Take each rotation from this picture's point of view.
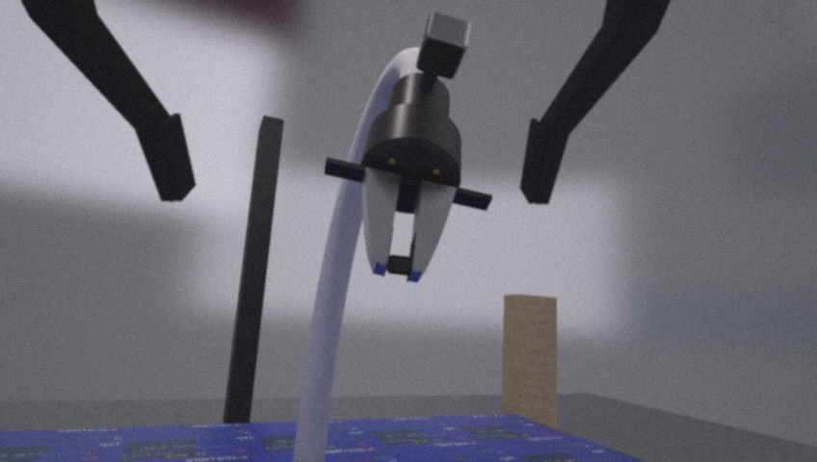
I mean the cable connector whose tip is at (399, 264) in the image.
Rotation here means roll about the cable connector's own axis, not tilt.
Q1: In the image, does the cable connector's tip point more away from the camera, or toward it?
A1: Toward
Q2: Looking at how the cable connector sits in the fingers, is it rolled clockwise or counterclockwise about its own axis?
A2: Counterclockwise
